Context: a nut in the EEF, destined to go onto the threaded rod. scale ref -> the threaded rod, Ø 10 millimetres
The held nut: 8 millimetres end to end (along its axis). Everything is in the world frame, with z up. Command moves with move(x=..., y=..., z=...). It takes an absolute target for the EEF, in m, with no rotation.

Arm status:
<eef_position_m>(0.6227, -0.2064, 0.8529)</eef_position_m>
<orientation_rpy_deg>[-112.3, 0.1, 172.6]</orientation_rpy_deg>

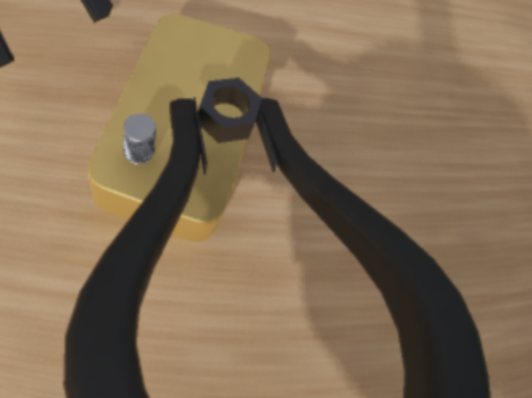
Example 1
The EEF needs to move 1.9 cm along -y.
move(x=0.6227, y=-0.2254, z=0.8529)
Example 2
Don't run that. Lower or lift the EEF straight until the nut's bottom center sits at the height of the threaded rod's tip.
move(x=0.6227, y=-0.2064, z=0.8496)
